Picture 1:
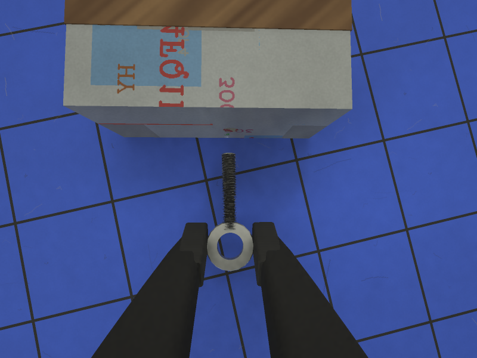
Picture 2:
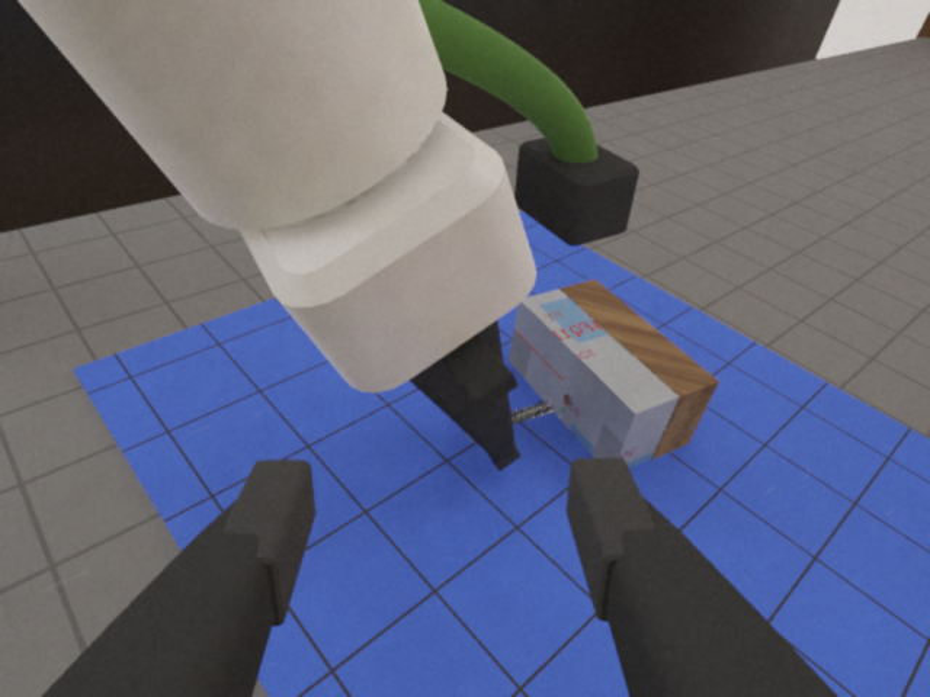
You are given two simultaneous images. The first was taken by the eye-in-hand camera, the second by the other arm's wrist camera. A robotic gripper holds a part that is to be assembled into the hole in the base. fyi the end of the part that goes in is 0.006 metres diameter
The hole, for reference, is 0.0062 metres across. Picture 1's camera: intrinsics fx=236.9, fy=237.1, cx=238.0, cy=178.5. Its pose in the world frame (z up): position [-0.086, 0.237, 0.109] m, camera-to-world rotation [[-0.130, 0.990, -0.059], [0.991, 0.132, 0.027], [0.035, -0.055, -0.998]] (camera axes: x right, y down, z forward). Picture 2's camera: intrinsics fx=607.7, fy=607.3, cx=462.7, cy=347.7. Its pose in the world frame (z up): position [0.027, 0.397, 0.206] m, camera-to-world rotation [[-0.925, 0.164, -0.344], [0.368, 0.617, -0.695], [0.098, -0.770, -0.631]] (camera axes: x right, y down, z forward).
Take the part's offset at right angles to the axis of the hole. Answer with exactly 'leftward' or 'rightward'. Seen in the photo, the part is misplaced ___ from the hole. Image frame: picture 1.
leftward
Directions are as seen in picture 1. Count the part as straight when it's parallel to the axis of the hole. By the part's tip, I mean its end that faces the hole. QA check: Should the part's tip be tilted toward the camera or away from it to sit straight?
The tip should be tilted 4° toward the camera.
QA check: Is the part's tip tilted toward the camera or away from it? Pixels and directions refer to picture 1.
The tip is tilted 4° away from the camera.
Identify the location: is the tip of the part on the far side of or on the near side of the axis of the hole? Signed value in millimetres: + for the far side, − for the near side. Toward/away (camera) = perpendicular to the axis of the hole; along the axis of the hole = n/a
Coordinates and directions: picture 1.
1
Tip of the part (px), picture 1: (228, 154)
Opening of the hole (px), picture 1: (230, 130)
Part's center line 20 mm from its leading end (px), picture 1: (229, 204)
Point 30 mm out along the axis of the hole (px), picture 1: (230, 204)
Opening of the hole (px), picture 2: (567, 400)
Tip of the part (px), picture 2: (549, 406)
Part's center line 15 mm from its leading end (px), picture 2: (523, 414)
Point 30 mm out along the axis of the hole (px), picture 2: (513, 419)
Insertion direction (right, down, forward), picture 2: [0.87, -0.24, 0.43]
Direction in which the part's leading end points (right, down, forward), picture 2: [0.85, -0.20, 0.49]
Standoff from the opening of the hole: 10 mm
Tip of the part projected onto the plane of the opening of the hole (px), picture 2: (566, 400)
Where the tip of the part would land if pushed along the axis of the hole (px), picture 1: (228, 130)
